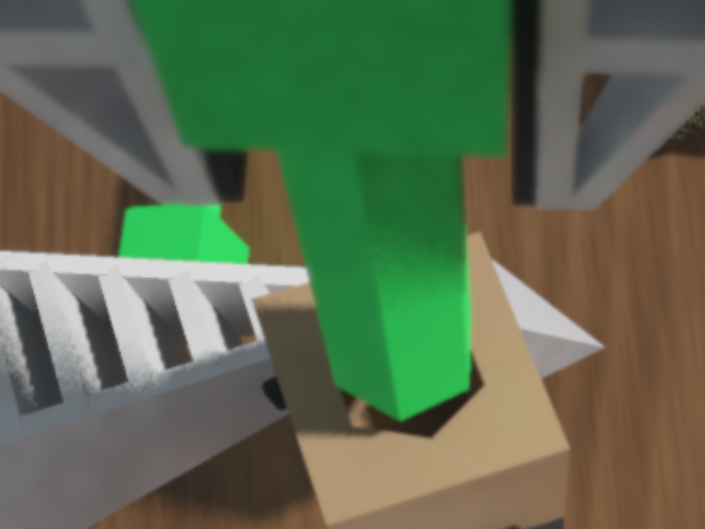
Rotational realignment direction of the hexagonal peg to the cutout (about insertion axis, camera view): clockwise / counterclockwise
counterclockwise

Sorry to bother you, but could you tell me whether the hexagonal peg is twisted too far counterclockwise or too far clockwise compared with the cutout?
Clockwise
